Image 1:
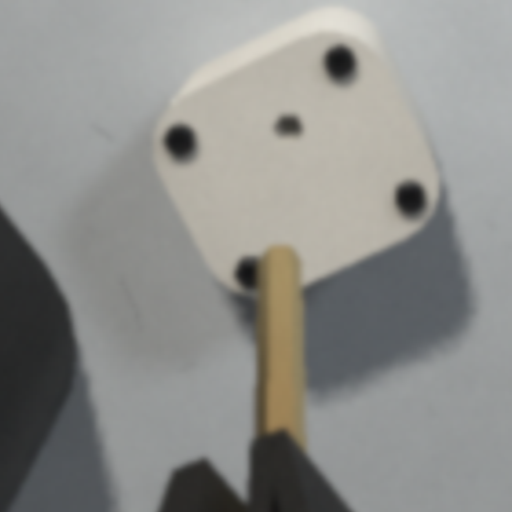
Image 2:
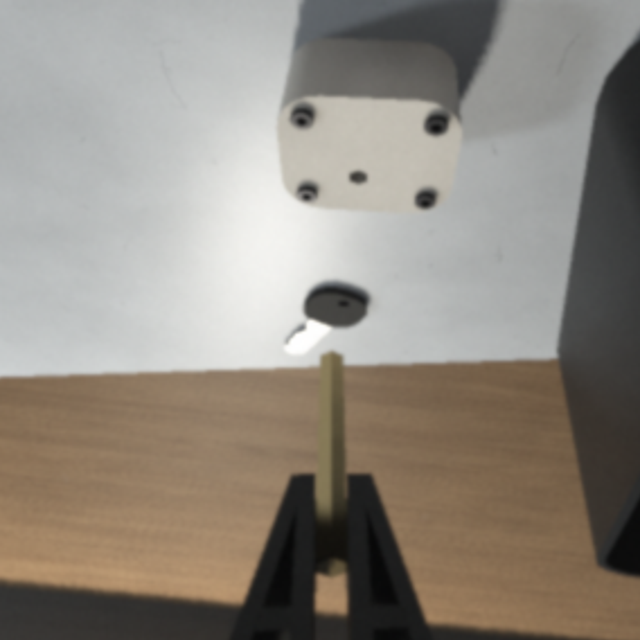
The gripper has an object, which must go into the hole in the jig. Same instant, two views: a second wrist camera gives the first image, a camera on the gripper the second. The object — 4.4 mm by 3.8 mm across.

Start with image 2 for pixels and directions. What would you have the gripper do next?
Tilt the object's rear end 3.9° to the left and 20.1° further from the camera, pivoting on its tip. Move the object 2.2 mm to the right and 1.3 mm further from the camera. Then guide it straight in.
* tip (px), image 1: x=280, y=257
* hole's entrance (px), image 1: x=288, y=128
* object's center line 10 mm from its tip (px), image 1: x=280, y=336
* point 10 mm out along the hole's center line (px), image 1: x=282, y=151
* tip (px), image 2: x=331, y=359
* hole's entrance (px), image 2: x=358, y=177
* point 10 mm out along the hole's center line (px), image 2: x=355, y=213
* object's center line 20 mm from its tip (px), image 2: x=331, y=467
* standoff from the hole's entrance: 42.7 mm
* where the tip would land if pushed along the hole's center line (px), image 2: x=348, y=172
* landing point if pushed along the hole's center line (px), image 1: x=305, y=131
